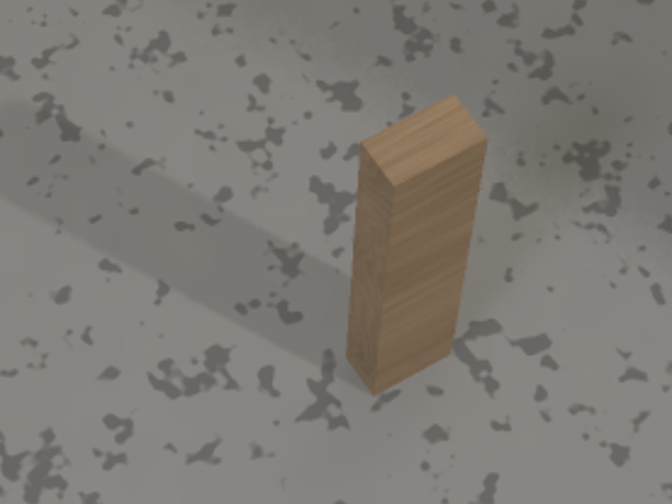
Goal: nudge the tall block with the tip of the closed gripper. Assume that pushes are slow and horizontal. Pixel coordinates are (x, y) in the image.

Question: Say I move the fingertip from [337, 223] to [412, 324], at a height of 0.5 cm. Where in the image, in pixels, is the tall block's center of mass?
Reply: [410, 258]

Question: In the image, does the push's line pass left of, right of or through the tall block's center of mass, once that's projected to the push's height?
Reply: Right of it

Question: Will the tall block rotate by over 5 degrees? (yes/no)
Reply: yes
